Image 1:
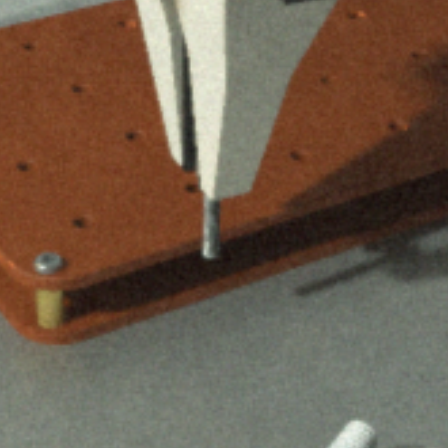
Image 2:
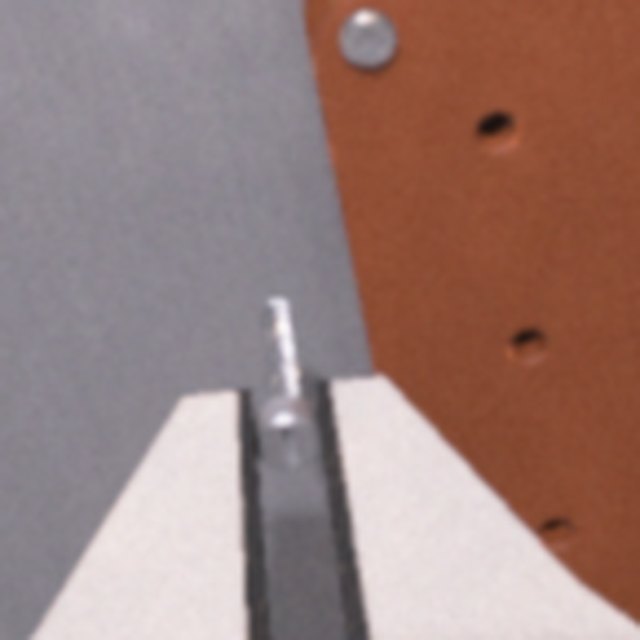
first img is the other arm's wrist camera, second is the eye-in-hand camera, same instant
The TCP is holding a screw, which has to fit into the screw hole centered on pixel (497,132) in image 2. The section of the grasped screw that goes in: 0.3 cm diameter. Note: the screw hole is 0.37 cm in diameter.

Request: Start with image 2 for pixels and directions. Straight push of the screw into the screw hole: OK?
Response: No. Move the screw 25 mm to the right and 13 mm nearer to the camera. Then guide it straight in.
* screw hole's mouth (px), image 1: (83, 221)
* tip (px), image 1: (212, 254)
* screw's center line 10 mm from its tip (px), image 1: (212, 207)
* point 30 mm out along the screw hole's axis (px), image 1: (78, 81)
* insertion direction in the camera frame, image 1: [0.00, 0.90, 0.43]
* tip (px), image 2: (276, 311)
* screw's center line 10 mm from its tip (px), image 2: (282, 374)
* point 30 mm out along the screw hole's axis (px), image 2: (578, 315)
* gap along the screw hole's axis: 1 mm
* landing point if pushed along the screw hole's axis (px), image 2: (275, 303)
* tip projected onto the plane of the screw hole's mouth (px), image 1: (212, 260)
